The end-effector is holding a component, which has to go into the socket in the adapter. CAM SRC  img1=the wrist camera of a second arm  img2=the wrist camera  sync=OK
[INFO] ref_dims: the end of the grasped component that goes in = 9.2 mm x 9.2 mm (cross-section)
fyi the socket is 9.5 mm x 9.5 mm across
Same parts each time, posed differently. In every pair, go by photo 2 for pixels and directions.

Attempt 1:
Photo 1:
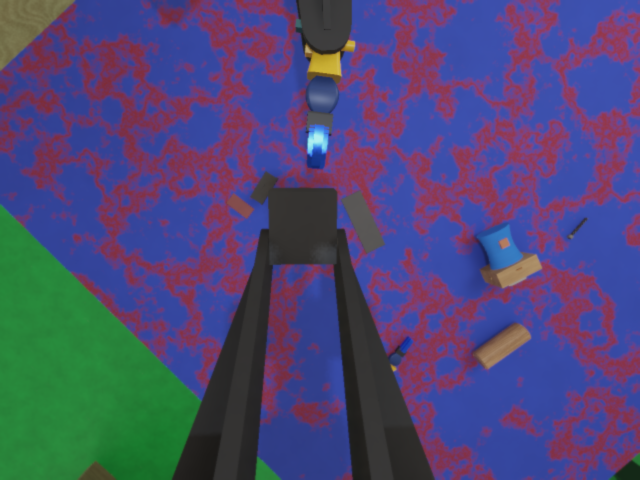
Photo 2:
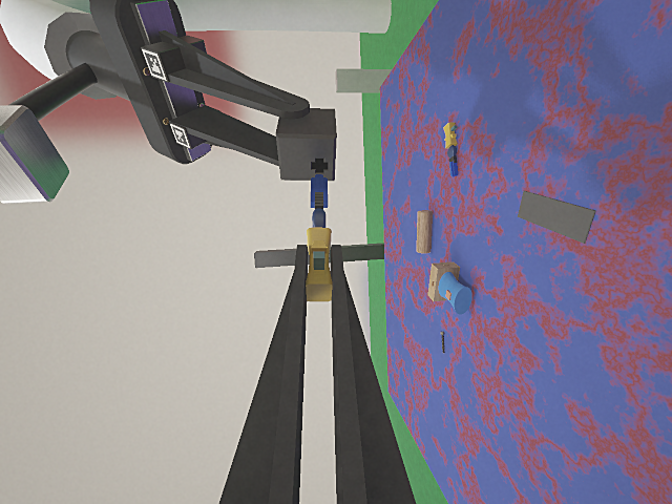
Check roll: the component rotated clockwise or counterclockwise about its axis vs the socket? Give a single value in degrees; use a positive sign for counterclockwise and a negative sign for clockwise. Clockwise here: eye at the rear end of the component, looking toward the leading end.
0
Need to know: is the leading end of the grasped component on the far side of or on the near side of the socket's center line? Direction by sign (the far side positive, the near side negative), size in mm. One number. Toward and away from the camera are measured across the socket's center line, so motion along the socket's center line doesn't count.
2.7
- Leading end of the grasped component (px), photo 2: (319, 179)

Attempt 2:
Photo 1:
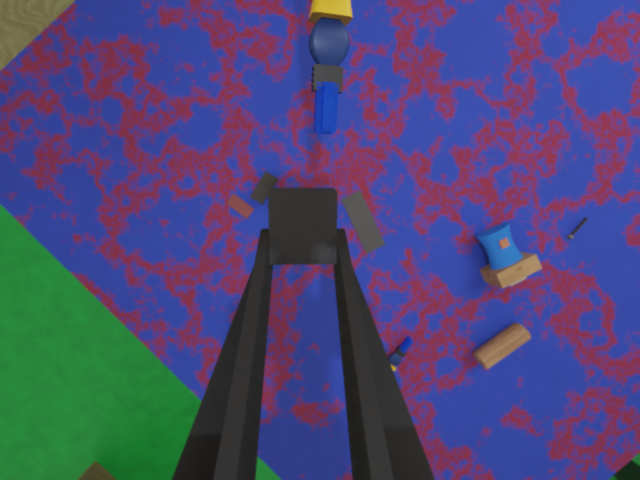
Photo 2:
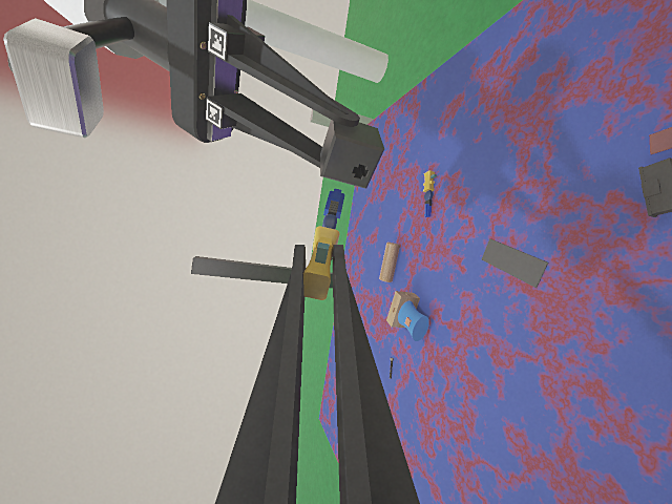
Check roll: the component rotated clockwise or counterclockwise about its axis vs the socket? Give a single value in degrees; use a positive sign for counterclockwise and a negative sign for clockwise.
8
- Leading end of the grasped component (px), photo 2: (337, 194)

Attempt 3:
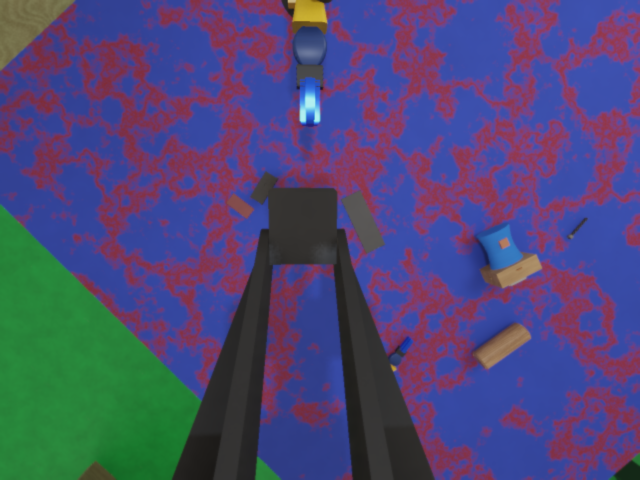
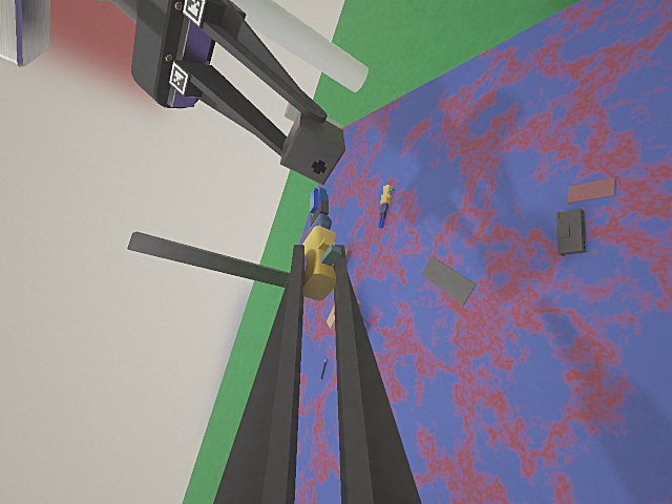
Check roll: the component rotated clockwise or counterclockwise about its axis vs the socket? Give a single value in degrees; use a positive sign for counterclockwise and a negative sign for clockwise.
0
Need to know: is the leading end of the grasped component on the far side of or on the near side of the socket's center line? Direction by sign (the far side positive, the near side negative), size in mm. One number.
0.0
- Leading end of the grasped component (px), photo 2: (319, 192)

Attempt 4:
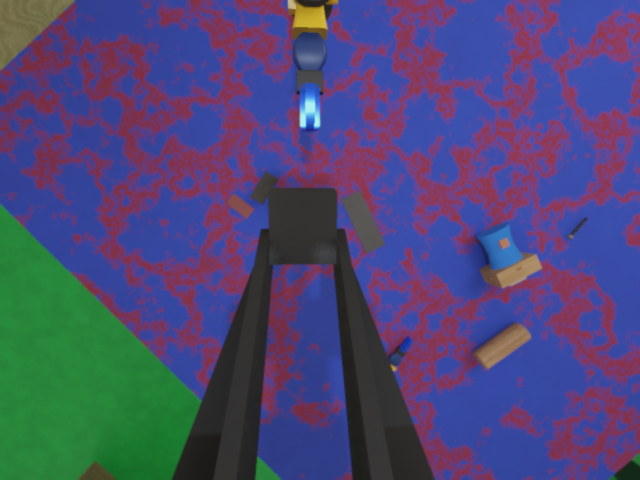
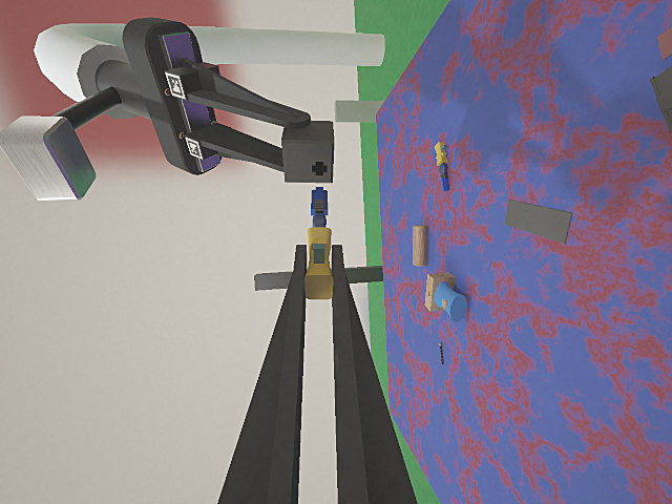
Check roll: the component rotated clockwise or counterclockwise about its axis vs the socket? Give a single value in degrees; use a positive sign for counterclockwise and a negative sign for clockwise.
0
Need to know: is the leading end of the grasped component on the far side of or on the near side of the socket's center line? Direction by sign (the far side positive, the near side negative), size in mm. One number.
0.0
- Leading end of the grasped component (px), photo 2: (319, 192)

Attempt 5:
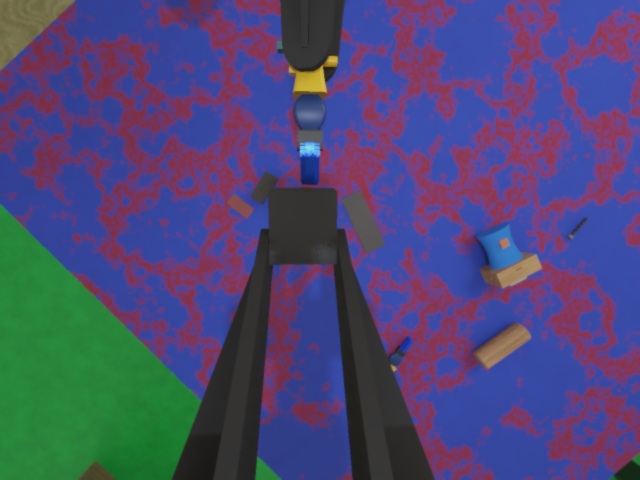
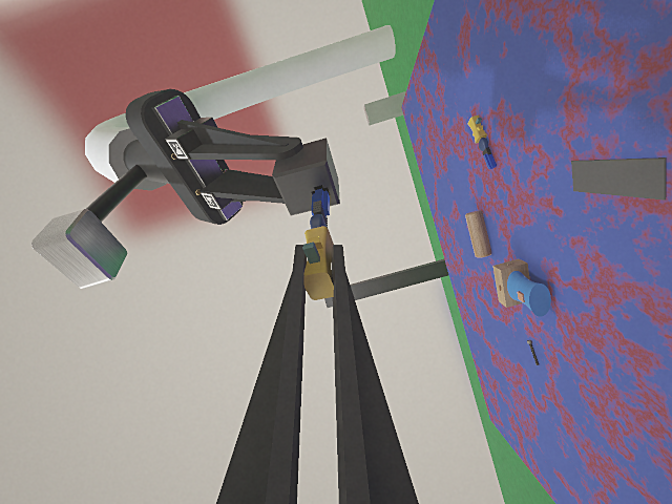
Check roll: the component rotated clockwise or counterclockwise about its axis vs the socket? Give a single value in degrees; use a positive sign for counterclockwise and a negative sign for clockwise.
0
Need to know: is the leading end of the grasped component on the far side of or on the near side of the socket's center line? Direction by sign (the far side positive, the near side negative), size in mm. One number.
0.0
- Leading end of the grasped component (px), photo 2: (320, 194)
